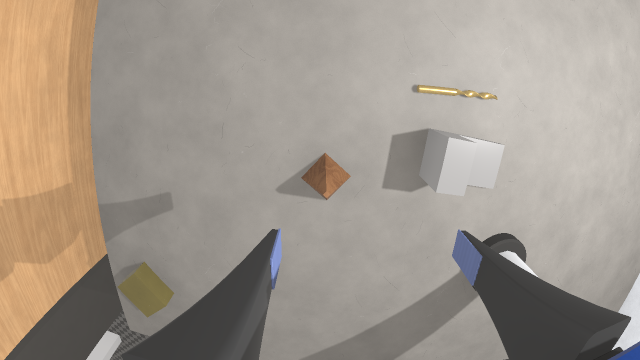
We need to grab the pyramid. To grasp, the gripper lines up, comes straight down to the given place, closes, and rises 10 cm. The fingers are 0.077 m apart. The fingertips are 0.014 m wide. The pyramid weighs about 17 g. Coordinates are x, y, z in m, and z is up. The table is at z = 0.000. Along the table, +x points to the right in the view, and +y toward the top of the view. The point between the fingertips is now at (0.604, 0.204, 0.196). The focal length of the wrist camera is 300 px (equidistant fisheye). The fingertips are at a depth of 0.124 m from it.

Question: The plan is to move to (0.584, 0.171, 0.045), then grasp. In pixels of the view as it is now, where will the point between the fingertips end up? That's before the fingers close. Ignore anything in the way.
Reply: (323, 193)

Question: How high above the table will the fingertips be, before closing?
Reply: 0.045 m

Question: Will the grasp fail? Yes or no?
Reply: No

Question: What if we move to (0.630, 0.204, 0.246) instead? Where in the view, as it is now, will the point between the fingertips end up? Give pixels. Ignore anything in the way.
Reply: (475, 320)

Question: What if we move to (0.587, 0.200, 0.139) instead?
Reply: (330, 202)
